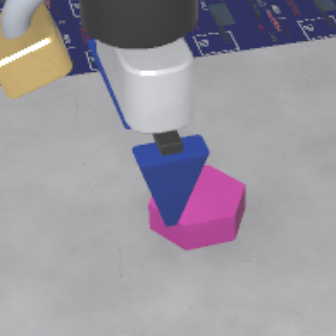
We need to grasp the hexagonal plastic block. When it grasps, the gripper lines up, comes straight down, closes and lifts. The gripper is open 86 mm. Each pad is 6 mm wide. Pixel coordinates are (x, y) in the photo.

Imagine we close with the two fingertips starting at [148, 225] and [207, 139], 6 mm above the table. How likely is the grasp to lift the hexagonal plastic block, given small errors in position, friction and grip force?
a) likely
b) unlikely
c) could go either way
c
